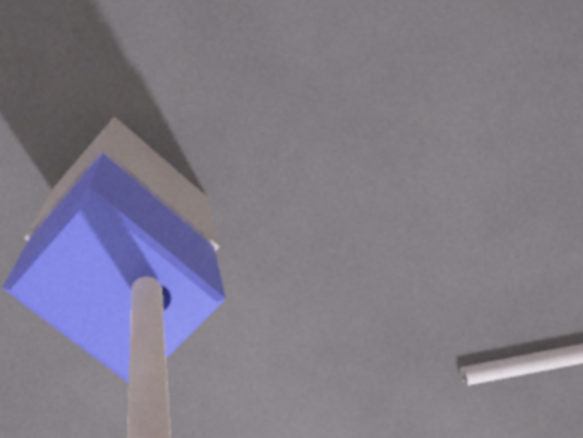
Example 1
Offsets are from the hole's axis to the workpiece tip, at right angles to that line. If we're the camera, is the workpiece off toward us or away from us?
toward us
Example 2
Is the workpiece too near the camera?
Yes
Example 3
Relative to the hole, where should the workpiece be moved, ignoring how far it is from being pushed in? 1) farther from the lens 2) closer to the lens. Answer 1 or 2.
1
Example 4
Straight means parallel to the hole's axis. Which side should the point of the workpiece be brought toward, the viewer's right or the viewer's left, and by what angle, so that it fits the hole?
The viewer's right, 1.6°
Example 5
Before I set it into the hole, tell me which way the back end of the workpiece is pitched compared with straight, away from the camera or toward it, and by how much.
Away from the camera by 3.7°
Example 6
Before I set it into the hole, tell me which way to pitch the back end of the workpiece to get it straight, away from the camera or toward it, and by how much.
Toward the camera by 3.7°
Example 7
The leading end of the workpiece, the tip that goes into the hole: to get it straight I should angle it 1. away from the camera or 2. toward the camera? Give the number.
1
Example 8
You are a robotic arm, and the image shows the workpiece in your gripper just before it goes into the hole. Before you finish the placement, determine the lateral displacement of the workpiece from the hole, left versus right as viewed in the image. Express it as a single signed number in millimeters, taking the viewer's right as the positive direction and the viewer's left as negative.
-2.2 mm
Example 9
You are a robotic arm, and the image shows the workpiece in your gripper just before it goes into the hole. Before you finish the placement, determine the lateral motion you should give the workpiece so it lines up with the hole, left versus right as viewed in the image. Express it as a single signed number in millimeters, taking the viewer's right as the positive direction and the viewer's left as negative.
+2.2 mm
